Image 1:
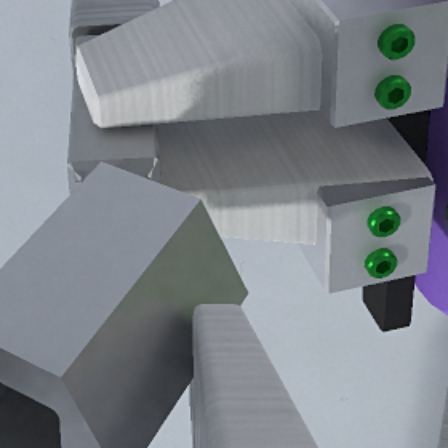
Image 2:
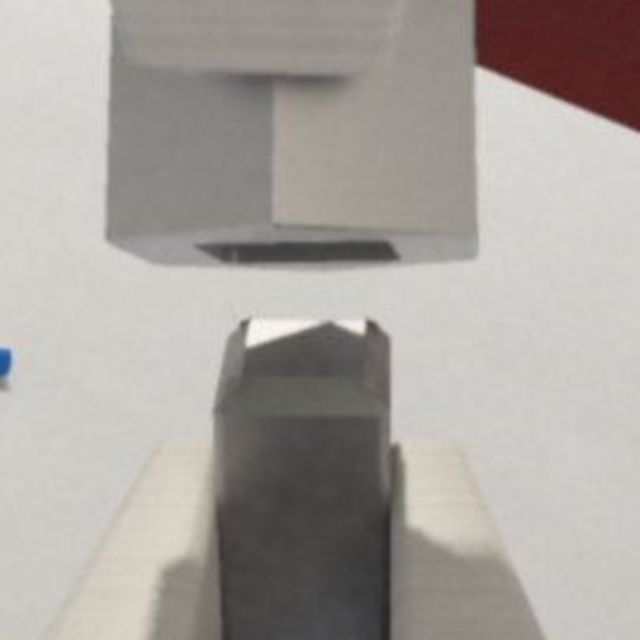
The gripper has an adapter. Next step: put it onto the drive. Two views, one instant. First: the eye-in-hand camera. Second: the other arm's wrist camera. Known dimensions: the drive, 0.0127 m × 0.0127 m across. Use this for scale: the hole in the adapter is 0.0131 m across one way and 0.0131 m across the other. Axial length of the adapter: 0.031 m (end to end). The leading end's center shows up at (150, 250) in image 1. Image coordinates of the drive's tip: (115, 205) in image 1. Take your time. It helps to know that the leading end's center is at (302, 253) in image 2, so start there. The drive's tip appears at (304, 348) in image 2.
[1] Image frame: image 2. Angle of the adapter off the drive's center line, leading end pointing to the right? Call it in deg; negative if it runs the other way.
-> -1
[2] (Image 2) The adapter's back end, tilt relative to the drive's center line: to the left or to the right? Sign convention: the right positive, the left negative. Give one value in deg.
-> 1
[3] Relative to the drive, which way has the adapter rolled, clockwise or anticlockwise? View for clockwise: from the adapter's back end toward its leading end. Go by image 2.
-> Clockwise
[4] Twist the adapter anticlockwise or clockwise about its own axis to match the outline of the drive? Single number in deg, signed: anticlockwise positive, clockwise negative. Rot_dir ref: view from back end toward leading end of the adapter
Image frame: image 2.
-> 4
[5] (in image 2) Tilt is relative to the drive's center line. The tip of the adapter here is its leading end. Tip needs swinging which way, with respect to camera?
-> Away from the camera.
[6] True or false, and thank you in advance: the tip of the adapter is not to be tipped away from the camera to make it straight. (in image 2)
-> False
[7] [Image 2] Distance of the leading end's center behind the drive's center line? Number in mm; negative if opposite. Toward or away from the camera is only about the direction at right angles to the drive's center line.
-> -5
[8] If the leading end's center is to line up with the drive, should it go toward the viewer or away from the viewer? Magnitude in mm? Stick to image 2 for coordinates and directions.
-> Away, 5 mm
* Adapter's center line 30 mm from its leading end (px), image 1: (15, 420)
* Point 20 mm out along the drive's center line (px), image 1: (115, 311)
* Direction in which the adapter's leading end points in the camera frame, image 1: [0.52, -0.46, 0.72]
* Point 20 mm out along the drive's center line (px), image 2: (299, 91)
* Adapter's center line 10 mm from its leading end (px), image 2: (302, 111)
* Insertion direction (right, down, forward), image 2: [0.00, 0.94, 0.33]
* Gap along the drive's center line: 10 mm
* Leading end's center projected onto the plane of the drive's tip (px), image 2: (304, 378)
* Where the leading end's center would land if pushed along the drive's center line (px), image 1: (148, 202)
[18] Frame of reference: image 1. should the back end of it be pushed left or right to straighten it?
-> right
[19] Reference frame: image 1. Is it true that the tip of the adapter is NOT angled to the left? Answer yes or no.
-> yes
